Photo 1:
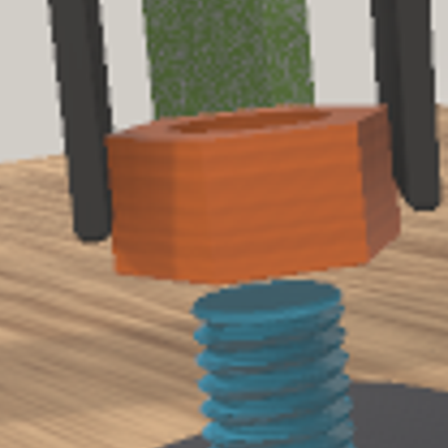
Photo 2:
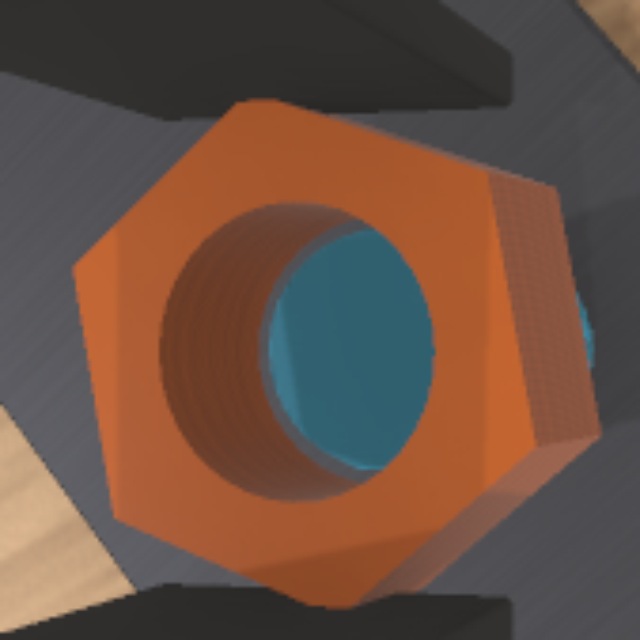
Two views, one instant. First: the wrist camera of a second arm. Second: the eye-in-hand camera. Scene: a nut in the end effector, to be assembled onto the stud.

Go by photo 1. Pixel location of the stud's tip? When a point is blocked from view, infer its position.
(266, 295)
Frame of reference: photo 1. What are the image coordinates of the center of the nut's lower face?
(262, 254)
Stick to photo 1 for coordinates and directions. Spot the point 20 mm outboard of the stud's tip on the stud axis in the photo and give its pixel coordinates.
(249, 101)
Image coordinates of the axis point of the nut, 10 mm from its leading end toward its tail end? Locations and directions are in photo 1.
(253, 156)
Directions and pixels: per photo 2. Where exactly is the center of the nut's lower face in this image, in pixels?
(381, 350)
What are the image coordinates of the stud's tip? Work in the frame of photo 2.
(375, 348)
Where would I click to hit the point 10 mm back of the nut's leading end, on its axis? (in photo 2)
(318, 351)
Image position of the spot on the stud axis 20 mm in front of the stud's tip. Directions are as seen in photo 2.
(242, 349)
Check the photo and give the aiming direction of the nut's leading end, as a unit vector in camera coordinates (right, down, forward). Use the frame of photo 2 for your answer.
[0.40, -0.01, 0.92]
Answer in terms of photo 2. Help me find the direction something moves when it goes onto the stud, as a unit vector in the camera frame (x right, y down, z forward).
[0.40, 0.00, 0.92]
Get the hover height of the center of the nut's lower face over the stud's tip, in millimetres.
4.6 mm
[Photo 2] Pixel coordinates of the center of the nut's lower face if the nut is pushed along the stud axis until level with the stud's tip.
(407, 350)
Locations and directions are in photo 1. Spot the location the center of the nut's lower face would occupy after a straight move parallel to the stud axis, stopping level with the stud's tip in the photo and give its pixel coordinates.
(266, 299)
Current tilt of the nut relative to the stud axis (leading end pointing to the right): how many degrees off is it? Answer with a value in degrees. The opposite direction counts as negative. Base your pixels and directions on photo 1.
0.3
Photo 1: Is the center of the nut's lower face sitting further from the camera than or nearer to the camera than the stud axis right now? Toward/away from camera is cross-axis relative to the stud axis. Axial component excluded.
nearer
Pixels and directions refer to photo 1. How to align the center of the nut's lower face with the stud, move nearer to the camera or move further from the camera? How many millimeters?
further, 2.2 mm
